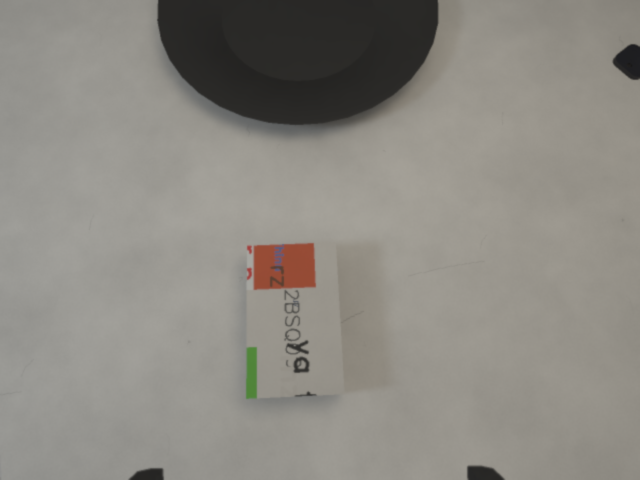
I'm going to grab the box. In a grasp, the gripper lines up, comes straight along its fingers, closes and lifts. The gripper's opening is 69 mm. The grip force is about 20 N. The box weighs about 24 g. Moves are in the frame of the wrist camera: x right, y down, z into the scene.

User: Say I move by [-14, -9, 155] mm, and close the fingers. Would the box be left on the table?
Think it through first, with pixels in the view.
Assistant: Open fingertips: [233, 317] and [354, 316]
Their height above the table: 10 mm
Way in: clear.
The fingers overlap it by 15 mm from their tips.
Width at the pads: 50 mm
Once gripped, the pads press on it head-on.
Weight: about 24 g
Center of mass: [294, 319]
The pads can hold that.
Answer: No.

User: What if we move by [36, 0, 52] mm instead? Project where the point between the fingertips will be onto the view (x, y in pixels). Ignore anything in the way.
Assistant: [422, 395]

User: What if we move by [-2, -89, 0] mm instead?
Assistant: [307, 80]
